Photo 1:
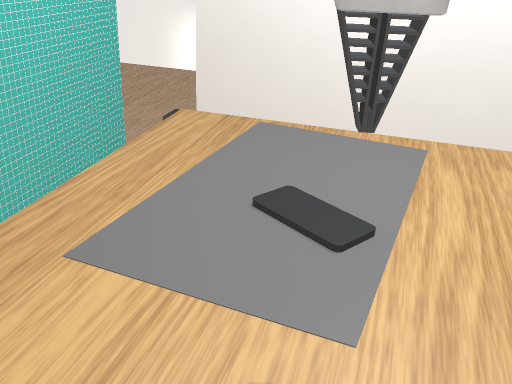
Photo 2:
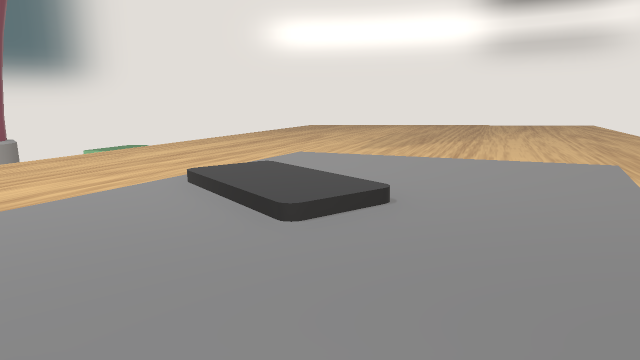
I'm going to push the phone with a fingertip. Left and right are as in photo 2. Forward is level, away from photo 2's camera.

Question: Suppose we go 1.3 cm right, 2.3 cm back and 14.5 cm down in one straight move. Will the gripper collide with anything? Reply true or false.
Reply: false
